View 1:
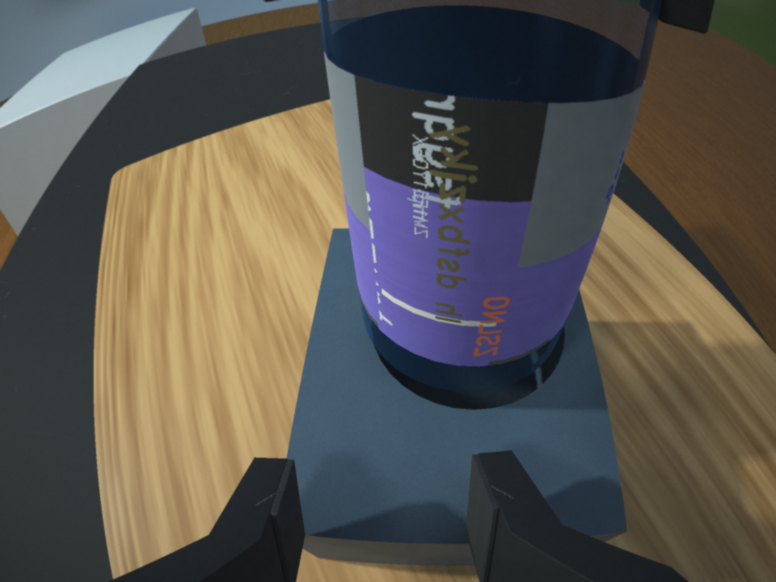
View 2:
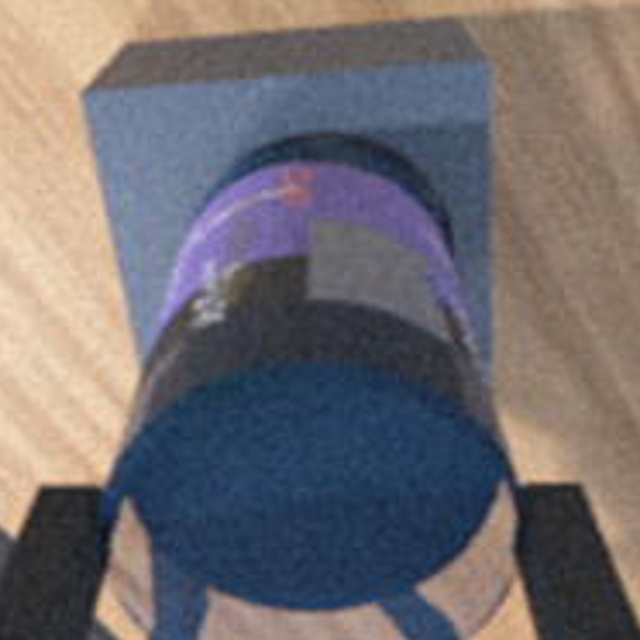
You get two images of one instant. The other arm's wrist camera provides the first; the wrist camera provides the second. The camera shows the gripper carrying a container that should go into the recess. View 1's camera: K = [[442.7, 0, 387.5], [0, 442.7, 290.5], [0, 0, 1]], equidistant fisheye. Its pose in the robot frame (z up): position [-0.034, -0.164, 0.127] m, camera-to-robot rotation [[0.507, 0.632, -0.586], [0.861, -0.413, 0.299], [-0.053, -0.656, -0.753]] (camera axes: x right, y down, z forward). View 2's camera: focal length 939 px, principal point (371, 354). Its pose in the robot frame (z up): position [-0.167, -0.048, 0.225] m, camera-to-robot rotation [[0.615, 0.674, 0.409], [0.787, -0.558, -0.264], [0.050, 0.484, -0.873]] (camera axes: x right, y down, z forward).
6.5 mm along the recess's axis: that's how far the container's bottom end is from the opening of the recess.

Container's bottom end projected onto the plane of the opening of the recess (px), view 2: (315, 257)
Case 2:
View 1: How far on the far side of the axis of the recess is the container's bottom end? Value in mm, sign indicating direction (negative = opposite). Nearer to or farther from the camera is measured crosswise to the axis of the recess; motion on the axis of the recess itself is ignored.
0.1
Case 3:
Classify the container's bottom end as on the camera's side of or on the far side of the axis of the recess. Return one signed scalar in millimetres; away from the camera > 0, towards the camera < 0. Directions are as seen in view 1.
0.1
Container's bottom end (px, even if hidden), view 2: (315, 268)
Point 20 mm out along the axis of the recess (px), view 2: (327, 294)
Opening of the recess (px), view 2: (326, 258)
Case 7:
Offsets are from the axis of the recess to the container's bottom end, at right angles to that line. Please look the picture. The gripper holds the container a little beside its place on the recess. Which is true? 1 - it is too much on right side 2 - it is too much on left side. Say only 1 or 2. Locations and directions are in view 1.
2
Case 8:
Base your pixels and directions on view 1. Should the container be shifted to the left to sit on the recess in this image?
No
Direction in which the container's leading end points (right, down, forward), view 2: [-0.05, -0.48, 0.87]
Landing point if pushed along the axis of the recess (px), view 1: (461, 319)
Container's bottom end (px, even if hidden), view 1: (463, 306)
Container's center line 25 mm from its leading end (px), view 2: (315, 315)
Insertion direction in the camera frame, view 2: [-0.05, -0.48, 0.87]
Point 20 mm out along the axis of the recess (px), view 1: (475, 277)
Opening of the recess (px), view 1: (469, 320)
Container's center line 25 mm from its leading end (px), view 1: (469, 246)
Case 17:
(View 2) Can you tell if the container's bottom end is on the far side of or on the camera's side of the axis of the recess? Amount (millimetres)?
0.3 mm to the camera's side
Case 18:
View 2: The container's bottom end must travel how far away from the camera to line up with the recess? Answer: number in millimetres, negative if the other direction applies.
0.3
